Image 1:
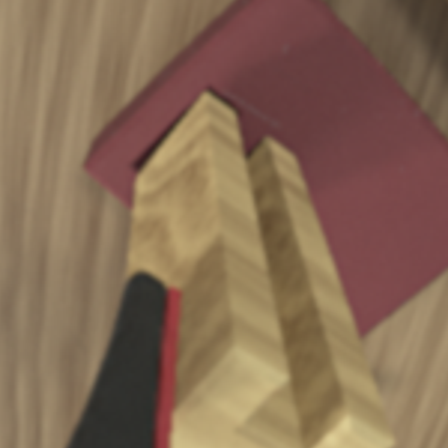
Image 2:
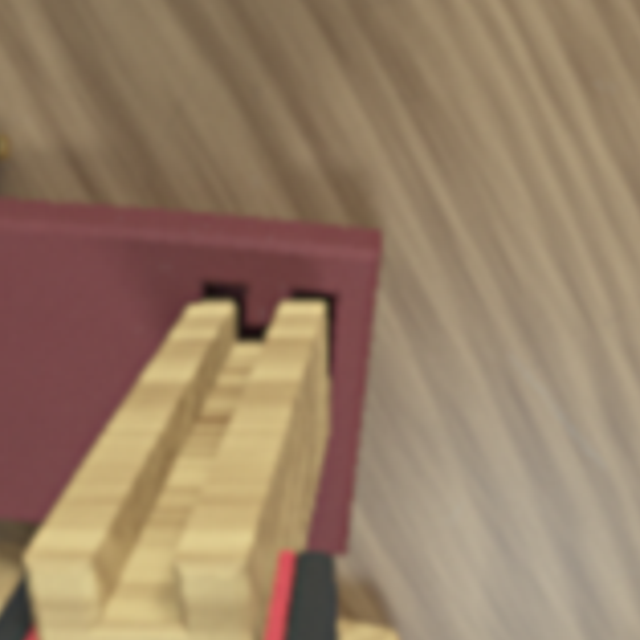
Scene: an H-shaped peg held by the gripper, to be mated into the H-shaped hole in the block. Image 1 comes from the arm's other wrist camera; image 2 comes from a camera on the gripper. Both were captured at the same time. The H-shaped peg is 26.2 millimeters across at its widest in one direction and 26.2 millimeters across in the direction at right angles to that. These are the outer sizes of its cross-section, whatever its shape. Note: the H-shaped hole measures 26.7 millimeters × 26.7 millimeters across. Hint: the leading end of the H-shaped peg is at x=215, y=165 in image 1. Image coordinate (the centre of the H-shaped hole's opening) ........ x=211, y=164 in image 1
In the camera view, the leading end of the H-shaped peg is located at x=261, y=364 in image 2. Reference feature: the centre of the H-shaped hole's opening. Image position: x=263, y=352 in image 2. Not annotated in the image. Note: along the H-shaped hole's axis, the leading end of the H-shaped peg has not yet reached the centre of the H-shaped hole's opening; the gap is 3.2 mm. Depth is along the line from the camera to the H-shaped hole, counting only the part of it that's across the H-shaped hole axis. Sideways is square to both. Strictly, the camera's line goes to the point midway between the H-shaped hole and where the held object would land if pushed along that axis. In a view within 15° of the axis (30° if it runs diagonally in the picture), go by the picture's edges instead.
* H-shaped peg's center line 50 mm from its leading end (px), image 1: x=227, y=266
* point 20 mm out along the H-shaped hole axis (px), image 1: x=211, y=198
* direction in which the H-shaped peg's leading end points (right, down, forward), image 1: [-0.10, -0.54, 0.84]
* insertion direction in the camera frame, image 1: [-0.07, -0.54, 0.84]
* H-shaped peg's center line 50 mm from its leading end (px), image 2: x=219, y=469
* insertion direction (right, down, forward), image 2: [0.01, -0.43, 0.90]
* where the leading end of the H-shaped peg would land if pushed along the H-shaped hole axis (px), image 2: x=263, y=359
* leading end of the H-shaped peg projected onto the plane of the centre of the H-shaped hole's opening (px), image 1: x=215, y=160
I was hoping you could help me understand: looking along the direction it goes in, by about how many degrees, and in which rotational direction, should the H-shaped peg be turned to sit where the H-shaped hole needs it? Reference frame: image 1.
7° clockwise
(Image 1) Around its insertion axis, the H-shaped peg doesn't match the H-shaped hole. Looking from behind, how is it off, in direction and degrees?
Counter-clockwise by 7°
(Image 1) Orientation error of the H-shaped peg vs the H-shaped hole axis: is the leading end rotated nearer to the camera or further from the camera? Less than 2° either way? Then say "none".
none
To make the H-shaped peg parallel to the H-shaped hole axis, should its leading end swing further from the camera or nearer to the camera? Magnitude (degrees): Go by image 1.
0°
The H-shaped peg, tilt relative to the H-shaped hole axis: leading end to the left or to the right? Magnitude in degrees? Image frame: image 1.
left, 2°
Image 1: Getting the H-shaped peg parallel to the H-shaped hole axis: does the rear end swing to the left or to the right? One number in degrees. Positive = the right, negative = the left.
-2
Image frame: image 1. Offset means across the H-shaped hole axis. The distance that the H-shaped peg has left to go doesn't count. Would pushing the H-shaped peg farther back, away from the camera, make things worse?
No
